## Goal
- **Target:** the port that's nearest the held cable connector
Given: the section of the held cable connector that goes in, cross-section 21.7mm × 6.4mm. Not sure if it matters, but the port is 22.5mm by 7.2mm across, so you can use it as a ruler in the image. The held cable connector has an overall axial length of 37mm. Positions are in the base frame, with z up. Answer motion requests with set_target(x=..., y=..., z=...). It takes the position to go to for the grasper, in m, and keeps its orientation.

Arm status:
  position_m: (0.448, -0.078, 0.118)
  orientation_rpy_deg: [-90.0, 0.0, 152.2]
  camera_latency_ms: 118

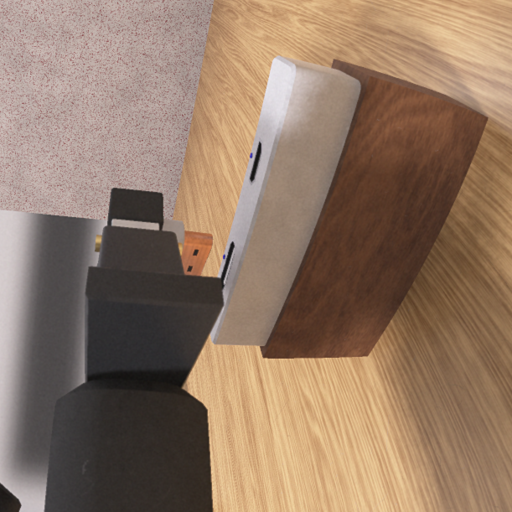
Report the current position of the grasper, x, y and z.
(0.448, -0.078, 0.118)

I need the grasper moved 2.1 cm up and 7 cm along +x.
set_target(x=0.518, y=-0.078, z=0.139)
